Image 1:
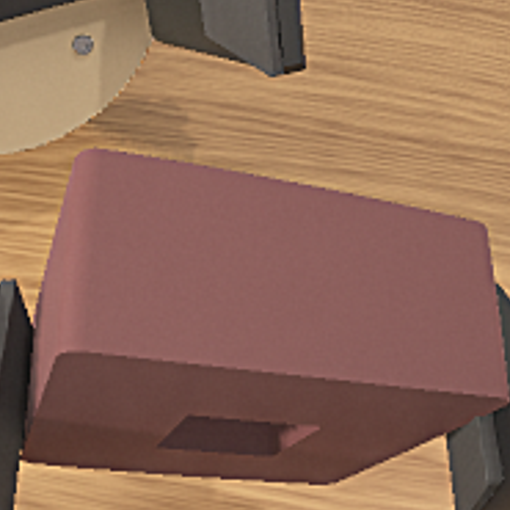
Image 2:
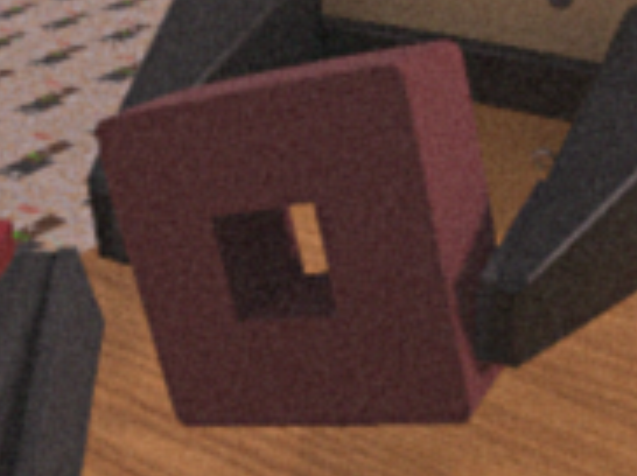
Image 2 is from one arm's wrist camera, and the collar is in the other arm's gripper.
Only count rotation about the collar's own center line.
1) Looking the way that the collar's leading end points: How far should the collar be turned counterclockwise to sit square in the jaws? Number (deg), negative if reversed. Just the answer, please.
19
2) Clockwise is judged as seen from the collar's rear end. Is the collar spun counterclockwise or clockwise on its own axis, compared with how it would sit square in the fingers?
clockwise
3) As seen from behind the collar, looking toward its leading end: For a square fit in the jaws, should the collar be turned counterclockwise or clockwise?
counterclockwise
